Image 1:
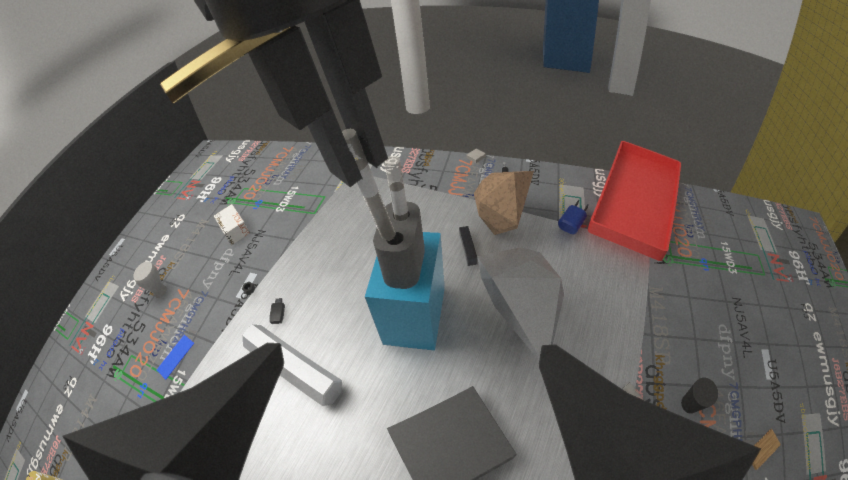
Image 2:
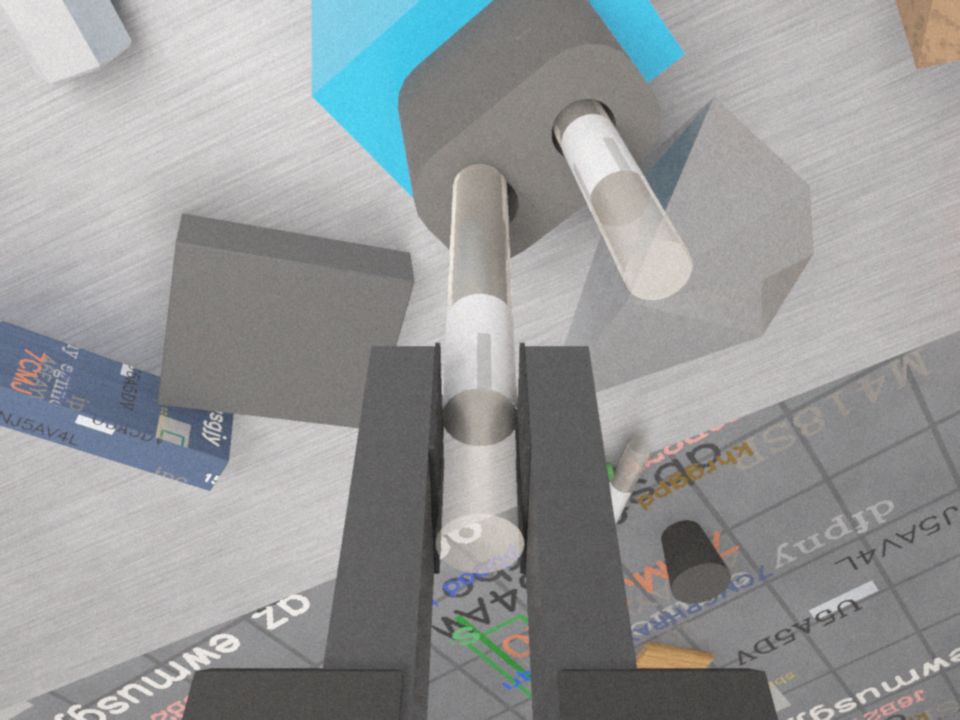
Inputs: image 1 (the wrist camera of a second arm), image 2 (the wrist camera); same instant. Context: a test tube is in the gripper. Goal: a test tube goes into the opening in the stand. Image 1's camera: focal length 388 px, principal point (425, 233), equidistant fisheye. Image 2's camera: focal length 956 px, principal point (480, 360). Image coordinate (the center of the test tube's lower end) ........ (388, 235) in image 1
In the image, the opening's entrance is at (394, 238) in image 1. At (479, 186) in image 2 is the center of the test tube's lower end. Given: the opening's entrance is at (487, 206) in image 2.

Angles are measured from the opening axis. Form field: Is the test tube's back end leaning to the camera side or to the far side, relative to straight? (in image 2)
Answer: The back end leans 2° to the camera side.

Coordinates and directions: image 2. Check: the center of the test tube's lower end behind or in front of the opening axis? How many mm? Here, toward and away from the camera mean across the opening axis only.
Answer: In front, 5.0 mm

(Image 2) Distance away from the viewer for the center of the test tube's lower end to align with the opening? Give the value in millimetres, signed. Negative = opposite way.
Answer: 5.0

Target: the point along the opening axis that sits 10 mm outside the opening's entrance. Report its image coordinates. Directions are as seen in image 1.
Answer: (392, 228)

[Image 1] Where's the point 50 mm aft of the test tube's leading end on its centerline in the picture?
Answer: (367, 185)

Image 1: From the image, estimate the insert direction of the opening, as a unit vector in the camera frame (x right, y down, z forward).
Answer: [0.08, 0.68, 0.73]

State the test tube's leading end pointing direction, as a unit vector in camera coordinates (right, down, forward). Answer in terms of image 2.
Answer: [0.00, -0.61, 0.79]

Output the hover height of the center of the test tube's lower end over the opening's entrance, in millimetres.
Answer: 0.8 mm

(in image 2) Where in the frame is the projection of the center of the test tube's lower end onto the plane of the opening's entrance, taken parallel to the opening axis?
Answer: (479, 184)

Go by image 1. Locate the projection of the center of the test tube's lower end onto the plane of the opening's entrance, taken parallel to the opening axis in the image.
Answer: (388, 236)

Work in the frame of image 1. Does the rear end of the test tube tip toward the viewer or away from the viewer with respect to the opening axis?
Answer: Toward

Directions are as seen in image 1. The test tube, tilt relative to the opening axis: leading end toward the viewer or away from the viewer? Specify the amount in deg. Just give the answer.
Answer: Away, 4°

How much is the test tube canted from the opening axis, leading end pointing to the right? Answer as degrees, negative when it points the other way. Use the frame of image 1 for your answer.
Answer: 7

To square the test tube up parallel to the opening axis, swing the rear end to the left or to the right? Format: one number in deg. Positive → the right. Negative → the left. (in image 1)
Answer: 7
